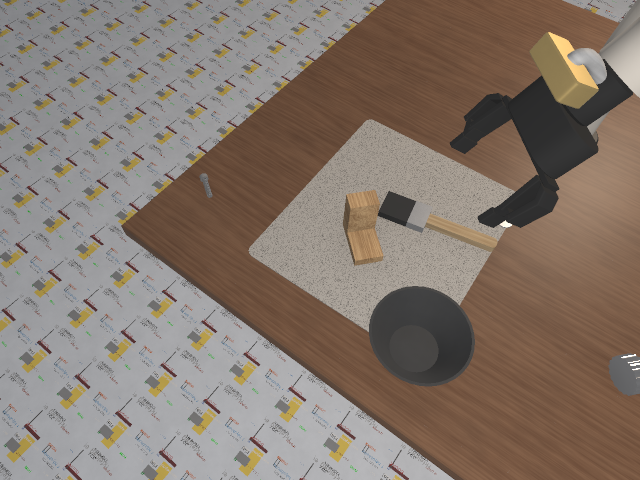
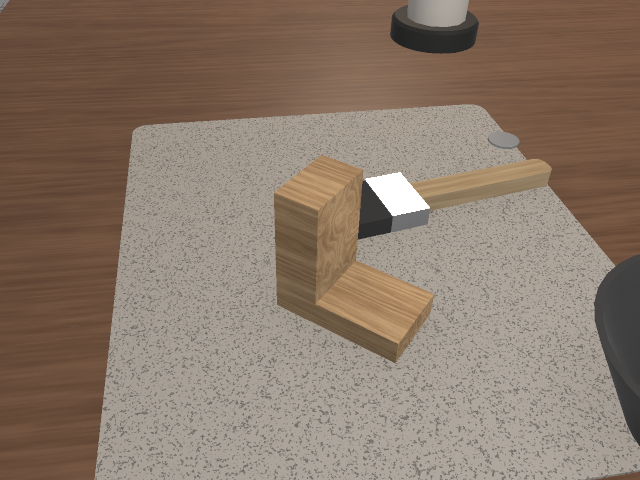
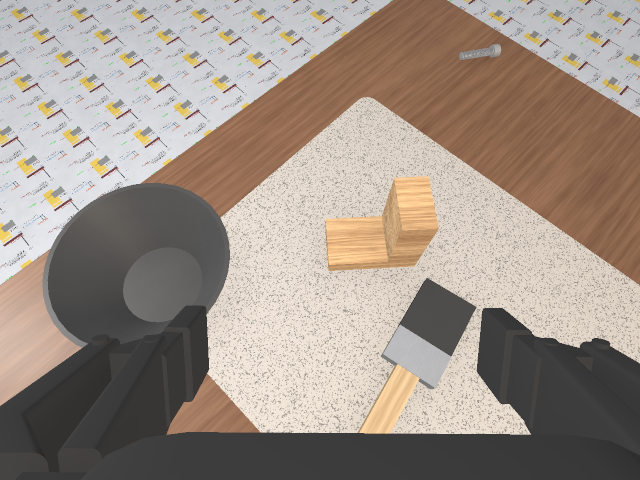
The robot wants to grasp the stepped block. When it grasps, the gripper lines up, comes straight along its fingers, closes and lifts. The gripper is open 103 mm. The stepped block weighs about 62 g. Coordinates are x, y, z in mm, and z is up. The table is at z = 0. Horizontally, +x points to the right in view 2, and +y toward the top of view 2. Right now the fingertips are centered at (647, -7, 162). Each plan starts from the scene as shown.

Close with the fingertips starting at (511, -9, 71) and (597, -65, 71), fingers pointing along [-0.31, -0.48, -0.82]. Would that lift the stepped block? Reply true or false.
false

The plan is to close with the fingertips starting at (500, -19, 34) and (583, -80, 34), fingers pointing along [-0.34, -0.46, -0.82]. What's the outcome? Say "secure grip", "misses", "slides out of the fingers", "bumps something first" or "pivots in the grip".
secure grip

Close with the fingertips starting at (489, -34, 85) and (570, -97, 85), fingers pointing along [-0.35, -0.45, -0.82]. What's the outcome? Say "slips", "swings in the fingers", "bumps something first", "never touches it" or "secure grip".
never touches it

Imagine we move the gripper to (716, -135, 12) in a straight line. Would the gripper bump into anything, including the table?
Yes.

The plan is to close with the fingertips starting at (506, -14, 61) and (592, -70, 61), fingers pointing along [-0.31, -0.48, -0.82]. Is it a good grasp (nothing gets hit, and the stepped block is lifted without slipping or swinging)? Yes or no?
Yes

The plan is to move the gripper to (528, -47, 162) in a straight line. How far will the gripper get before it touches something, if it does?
All the way

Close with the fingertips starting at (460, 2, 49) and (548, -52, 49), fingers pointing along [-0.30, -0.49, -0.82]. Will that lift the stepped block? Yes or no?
No

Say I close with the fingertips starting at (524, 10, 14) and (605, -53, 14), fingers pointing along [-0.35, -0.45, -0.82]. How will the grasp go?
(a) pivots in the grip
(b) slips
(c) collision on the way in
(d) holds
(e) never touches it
c

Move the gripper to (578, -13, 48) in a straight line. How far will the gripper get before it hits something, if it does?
All the way
